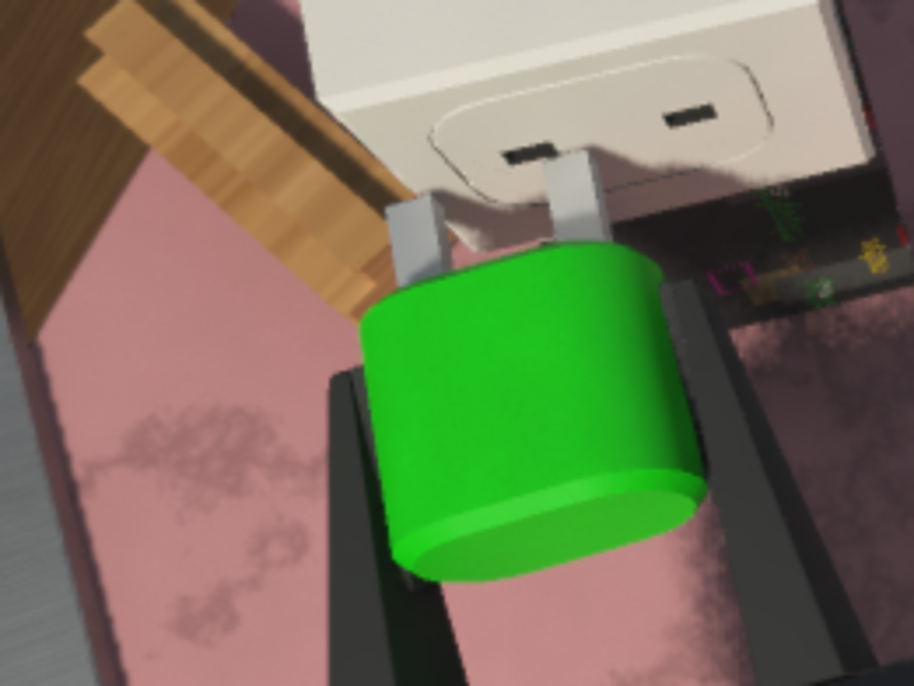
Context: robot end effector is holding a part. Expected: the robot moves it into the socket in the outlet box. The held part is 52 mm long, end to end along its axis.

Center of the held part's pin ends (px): [491, 182]
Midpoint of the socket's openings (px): [610, 134]
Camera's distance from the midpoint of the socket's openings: 24.1 cm
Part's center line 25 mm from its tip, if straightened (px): [525, 351]
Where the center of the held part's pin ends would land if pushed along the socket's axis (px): [489, 173]

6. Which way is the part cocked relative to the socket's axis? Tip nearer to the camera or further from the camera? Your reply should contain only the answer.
Further

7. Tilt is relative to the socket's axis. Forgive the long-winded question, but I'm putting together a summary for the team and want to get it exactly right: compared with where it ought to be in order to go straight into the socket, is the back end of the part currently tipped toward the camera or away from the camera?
Toward

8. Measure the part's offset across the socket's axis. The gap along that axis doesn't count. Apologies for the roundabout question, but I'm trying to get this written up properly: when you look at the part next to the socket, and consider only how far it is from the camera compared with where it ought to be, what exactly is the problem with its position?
It's too far from the camera

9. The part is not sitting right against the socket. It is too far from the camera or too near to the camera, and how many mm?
Too far from the camera, by 6.4 mm.

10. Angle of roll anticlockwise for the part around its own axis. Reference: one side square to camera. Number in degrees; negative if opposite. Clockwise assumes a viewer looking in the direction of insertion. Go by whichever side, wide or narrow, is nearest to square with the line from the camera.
19

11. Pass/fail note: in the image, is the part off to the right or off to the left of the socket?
Off to the left
